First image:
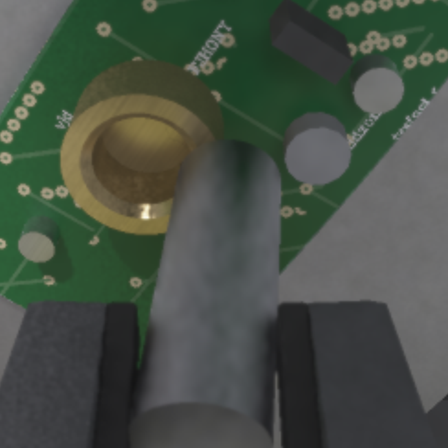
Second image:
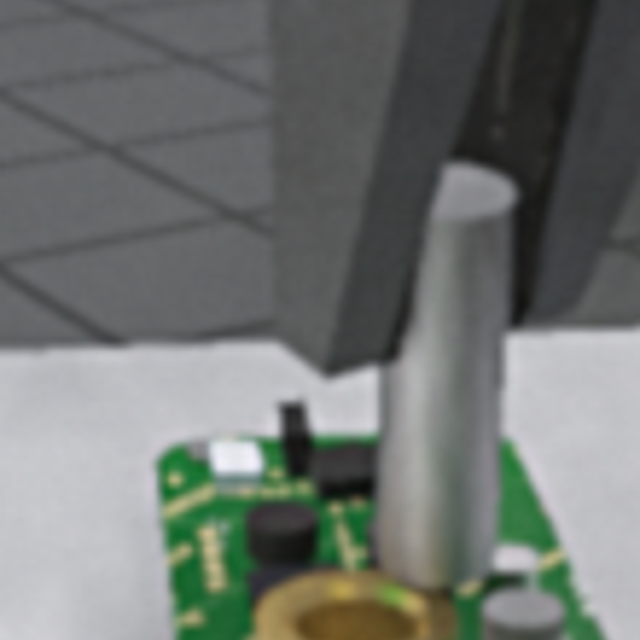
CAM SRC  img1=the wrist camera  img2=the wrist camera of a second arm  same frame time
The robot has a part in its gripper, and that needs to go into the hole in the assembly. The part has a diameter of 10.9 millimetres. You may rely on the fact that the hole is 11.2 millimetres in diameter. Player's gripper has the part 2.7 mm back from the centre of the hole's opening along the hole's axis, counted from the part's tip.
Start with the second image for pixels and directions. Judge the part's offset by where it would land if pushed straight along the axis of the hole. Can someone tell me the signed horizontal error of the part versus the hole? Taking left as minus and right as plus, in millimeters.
+7.1 mm

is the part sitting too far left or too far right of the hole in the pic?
too far right

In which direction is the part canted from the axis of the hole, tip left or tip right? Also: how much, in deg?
Left, 1°

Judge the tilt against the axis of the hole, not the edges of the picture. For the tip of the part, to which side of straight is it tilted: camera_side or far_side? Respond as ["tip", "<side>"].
["tip", "far_side"]

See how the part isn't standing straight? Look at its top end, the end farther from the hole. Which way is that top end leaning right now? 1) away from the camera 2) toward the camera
2

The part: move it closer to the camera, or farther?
Closer
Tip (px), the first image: (229, 182)
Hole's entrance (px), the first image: (140, 167)
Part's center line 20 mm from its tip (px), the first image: (214, 315)
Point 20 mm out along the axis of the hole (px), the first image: (118, 280)
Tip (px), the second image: (436, 556)
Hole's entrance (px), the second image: (356, 615)
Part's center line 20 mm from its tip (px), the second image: (442, 354)
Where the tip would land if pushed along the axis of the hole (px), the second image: (435, 583)
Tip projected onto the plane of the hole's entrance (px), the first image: (229, 169)
